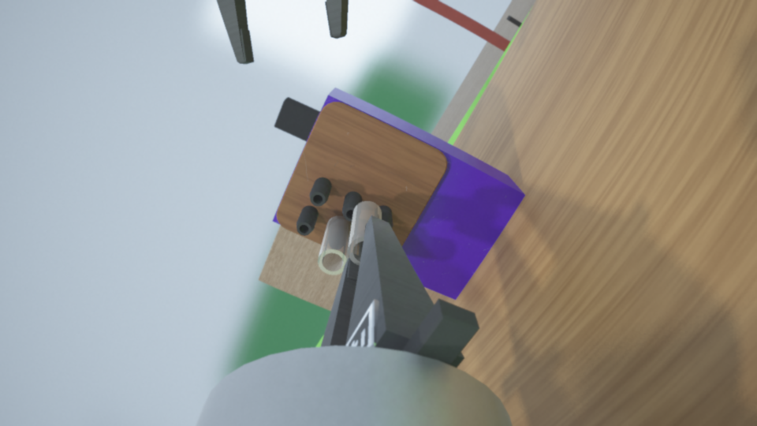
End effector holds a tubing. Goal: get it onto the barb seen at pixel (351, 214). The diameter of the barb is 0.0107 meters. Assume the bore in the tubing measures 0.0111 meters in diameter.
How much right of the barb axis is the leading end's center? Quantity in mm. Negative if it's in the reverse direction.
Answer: 8.8
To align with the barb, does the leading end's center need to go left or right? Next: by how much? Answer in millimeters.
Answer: Left, 8.8 mm
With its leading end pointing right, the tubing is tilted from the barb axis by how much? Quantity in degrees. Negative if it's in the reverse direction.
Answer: 0
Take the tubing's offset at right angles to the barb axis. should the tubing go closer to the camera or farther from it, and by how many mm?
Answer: farther from the camera, 1.3 mm
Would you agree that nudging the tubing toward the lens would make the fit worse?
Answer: Yes
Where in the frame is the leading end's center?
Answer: [367, 213]
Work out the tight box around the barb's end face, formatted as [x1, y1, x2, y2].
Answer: [343, 207, 358, 221]
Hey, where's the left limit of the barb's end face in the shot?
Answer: [343, 213]
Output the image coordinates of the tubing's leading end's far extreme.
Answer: [366, 226]
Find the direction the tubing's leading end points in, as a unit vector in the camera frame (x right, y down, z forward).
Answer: [0.00, -0.40, 0.92]
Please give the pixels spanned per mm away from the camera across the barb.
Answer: 1.7
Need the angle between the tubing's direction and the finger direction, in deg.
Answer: 0°
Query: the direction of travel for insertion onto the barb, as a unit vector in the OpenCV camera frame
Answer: [0.00, -0.40, 0.92]
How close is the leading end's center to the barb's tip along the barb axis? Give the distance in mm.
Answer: 0.1 mm
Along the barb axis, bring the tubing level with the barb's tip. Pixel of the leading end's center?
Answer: [367, 213]
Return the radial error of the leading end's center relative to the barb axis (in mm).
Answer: 8.9 mm
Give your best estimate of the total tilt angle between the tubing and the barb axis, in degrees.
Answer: 0°
